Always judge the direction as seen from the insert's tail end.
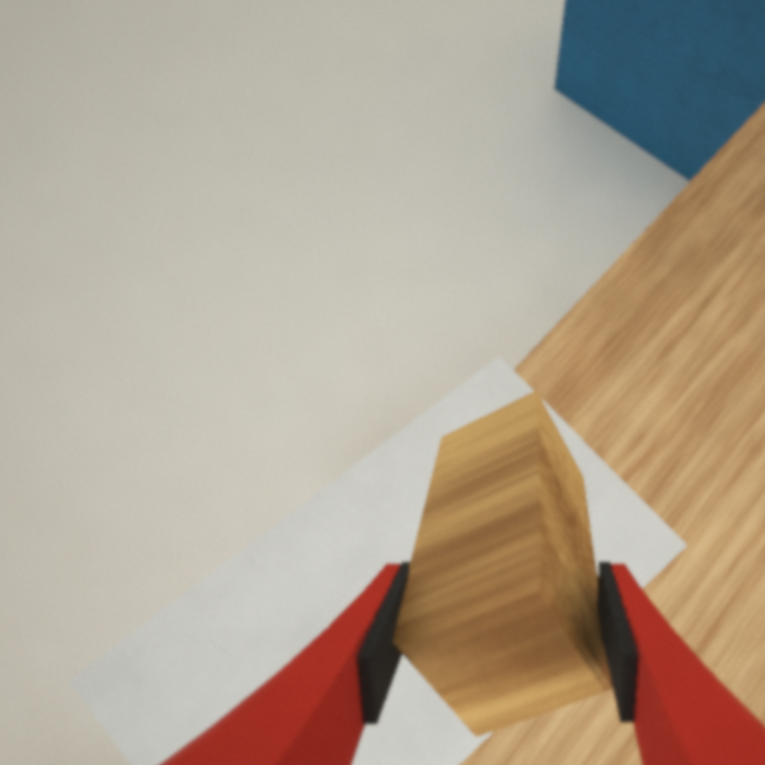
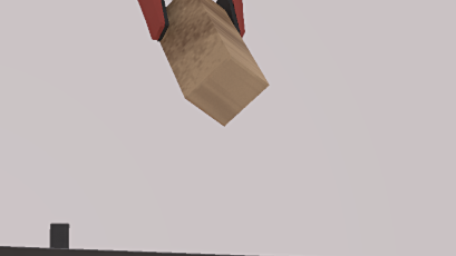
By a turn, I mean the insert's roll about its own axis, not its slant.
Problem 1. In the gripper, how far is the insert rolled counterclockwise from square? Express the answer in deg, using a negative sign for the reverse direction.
28

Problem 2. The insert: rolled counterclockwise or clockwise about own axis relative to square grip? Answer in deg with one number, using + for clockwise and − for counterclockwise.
-28
